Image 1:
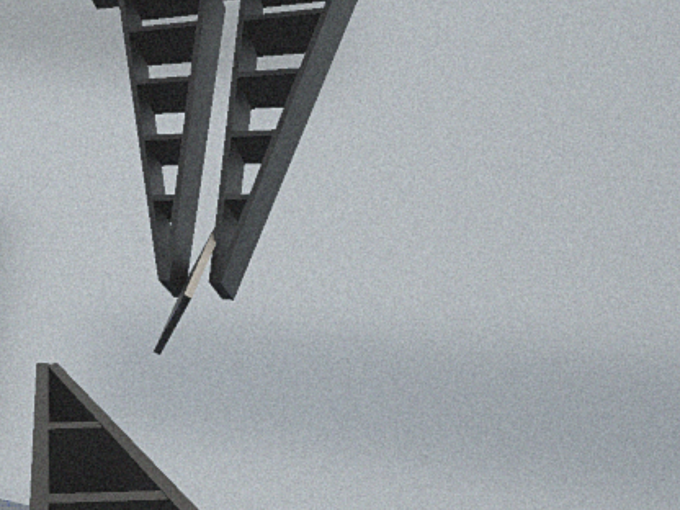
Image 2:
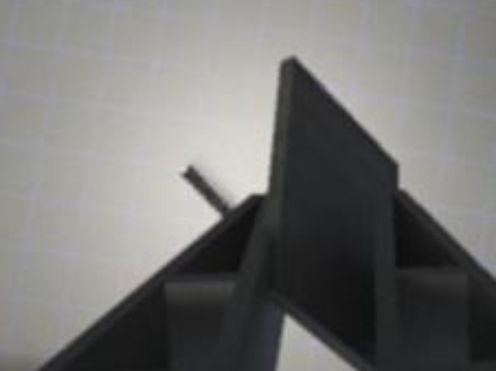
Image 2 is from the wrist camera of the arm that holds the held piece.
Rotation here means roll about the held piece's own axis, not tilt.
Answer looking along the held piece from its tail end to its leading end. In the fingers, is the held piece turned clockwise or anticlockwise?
Anticlockwise
